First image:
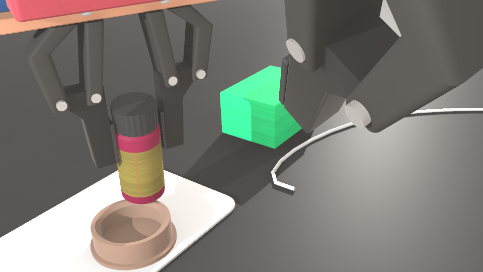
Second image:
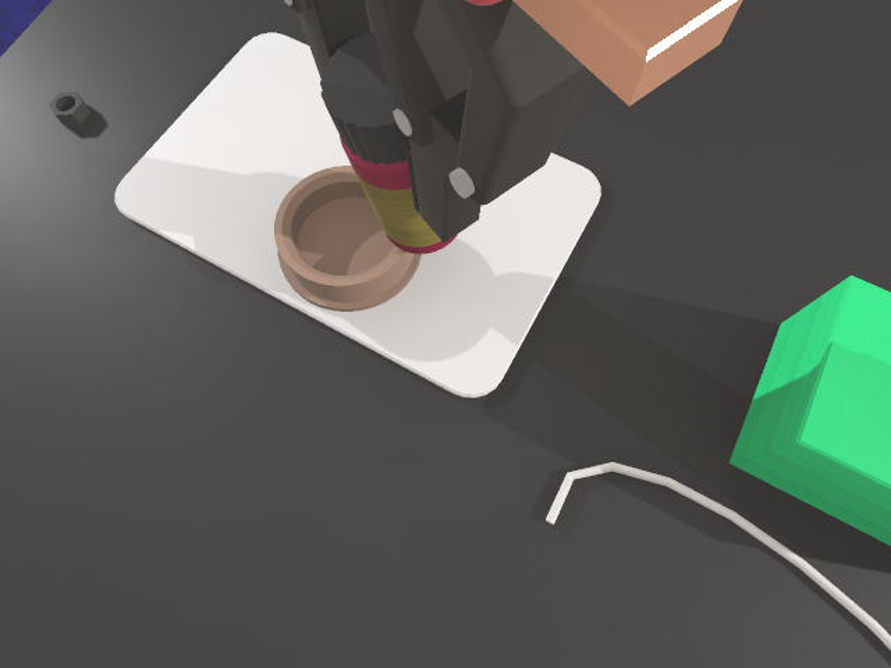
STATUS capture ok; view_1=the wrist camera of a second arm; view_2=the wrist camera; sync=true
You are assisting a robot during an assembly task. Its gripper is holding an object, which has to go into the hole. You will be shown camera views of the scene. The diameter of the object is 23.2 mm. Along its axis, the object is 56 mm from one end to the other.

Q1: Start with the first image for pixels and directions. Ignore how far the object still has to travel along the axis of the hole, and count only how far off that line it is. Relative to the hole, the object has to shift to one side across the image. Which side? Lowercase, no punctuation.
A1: left

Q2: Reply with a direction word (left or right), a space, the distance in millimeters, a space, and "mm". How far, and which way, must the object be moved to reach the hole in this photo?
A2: left 9 mm

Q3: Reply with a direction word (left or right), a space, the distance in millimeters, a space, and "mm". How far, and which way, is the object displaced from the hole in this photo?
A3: right 9 mm

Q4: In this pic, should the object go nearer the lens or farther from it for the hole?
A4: Nearer

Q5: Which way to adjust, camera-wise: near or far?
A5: Near.

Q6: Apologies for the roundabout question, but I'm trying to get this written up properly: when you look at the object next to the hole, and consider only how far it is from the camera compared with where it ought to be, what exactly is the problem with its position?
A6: It's too far from the camera

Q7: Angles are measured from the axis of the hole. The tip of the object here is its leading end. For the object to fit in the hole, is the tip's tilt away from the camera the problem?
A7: Yes
